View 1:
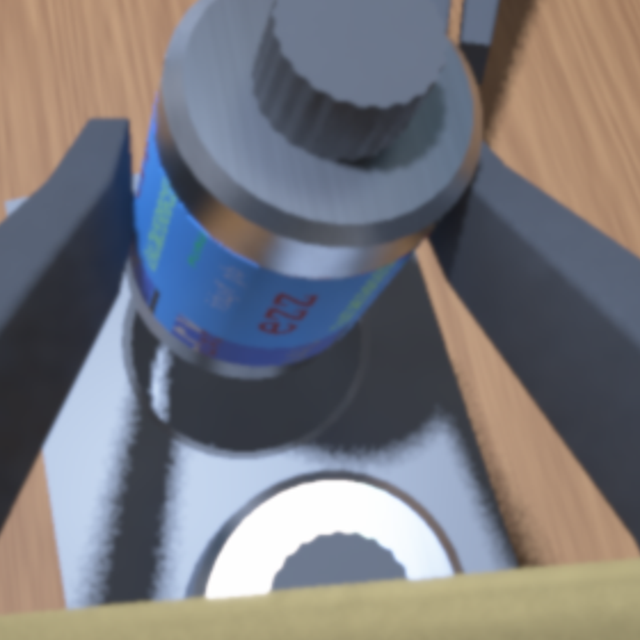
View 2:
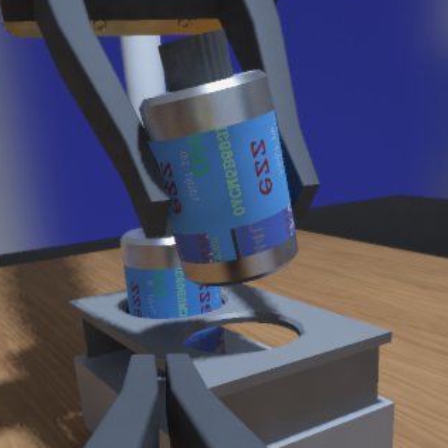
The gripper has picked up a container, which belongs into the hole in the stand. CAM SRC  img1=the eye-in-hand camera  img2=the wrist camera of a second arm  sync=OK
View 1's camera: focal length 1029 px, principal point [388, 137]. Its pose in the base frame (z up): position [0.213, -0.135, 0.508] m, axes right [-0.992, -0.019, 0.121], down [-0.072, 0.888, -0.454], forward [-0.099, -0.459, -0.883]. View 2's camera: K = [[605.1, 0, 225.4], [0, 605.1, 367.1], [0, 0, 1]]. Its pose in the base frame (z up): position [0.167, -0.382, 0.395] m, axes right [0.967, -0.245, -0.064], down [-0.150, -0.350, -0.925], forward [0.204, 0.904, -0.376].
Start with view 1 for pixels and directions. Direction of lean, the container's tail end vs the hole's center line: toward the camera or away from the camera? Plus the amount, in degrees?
away, 1 deg

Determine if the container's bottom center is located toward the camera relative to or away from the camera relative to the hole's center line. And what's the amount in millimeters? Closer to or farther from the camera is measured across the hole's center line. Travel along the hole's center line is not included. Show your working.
View 1: bottom at [247, 263], hole at [248, 332]
View 2: bottom at [241, 266], hole at [240, 330]
Let g be the gap along the axis, d the offset away from view 1's camera, and s the offset to the right in view 1
s ≈ -0.2 mm
In view 1 it looks 10.8 mm out along the axis: 0.28 g + 0.96 d = 10.8
In view 2 it looks 21.1 mm out along the axis: 0.95 g - 0.3 d - 0.1 s = 21.1
Solving: g = 23.6 mm, d = 4.4 mm
Answer: away, 4.4 mm

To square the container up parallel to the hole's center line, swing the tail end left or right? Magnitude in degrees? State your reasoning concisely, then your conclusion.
Bottom at [247, 263]
50 mm back along its center line: [322, 109]
If it were straight, that would be at [246, 114]
The difference has a component of 75.7 px right
At about 8.54 px/mm, that's 75.7 / 8.54 = 8.9 mm
Its tail end leans asin(8.9 / 50) = 10° that way, so its bottom points left
Answer: left, 10 deg
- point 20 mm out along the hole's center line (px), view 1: [248, 296]
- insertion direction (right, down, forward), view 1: [-0.12, 0.45, 0.88]
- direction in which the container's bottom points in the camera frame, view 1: [-0.29, 0.47, 0.83]
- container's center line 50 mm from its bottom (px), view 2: [205, 104]
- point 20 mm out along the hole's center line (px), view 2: [237, 274]
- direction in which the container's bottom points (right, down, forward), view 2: [0.22, 0.87, 0.44]
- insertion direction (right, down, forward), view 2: [0.06, 0.92, 0.38]
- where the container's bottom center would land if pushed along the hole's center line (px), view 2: [245, 334]
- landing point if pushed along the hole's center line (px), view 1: [247, 308]
